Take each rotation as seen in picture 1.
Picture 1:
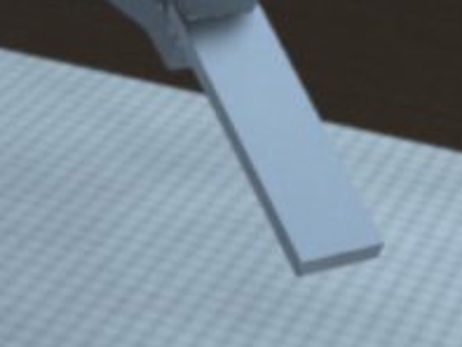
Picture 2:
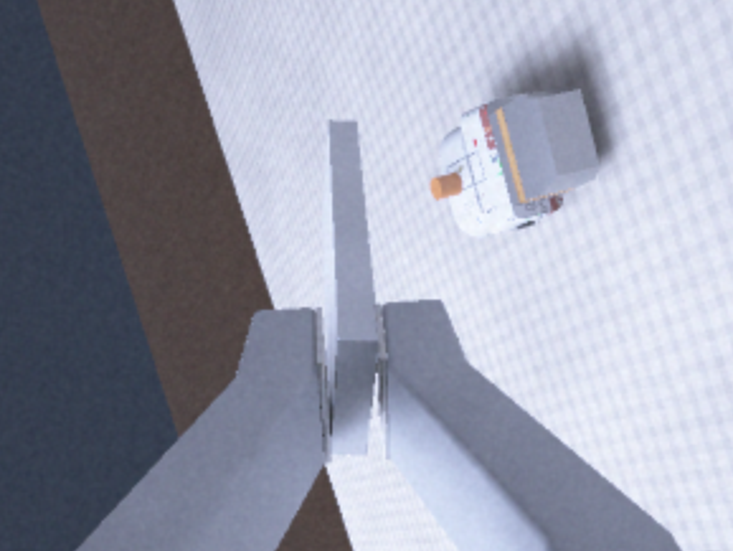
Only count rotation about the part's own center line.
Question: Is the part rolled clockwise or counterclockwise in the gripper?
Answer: counterclockwise
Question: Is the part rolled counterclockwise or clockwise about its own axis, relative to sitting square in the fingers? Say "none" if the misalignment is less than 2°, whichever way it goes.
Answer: counterclockwise
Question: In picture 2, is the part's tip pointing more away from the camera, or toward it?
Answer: away
